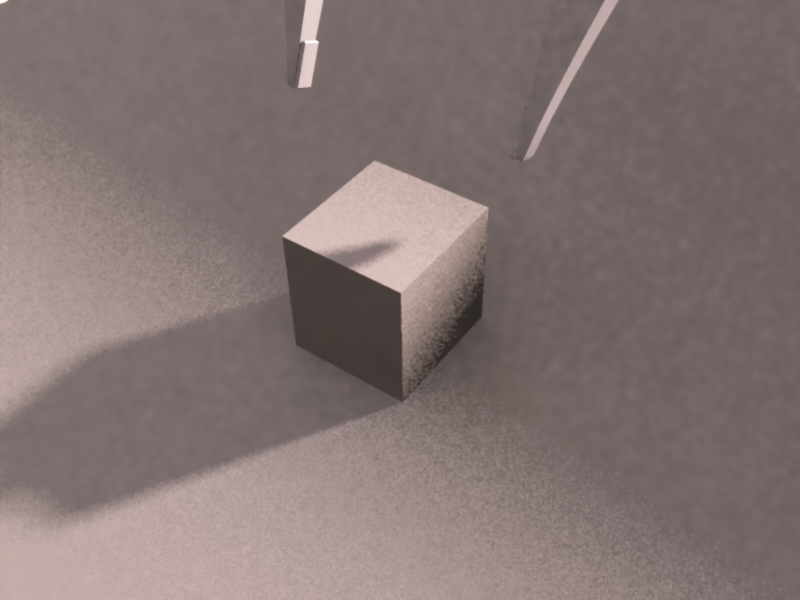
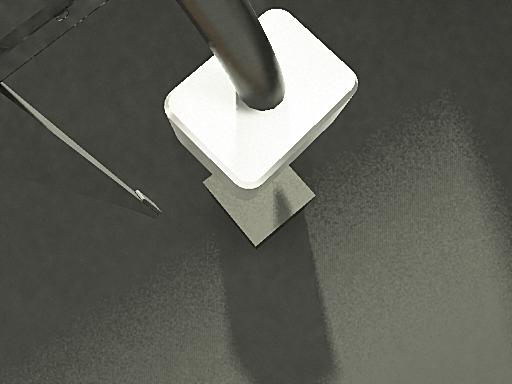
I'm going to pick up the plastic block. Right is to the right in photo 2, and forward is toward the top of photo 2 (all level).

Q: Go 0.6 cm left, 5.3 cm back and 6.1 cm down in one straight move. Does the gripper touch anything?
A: Yes.
